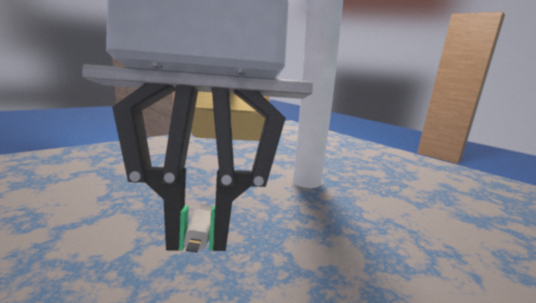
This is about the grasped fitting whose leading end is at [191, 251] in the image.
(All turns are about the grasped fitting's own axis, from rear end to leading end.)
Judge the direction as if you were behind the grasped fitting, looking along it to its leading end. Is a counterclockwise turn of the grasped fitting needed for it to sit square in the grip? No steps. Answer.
No

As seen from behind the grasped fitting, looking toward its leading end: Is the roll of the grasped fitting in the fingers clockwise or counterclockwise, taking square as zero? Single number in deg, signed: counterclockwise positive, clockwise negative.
9

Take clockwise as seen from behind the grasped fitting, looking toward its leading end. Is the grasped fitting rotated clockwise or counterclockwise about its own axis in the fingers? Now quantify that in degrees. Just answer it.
9° counterclockwise
